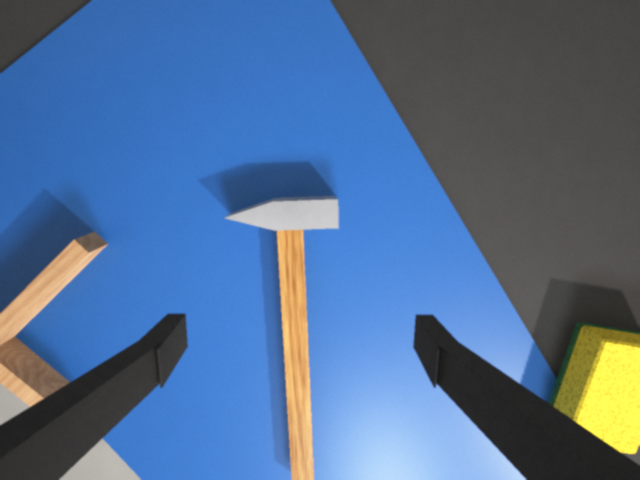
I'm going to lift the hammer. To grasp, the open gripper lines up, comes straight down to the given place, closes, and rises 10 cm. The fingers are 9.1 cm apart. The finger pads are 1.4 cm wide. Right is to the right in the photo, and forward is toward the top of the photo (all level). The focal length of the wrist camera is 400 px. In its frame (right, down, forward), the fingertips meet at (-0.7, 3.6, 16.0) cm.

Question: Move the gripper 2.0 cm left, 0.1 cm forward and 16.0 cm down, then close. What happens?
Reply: It's held firmly, and lifts cleanly.

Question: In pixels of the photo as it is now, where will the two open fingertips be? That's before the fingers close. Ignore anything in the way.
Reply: (223, 238) and (339, 239)
